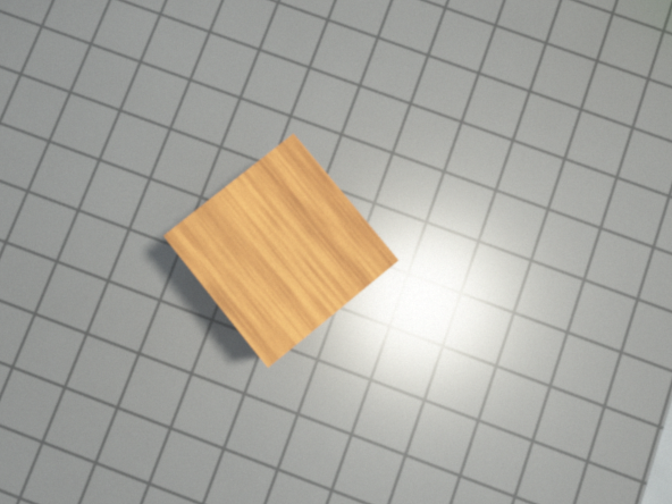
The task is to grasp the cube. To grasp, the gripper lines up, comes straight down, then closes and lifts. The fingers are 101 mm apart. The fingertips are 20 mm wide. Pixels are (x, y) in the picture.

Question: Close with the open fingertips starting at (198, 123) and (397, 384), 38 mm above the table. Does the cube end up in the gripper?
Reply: Yes
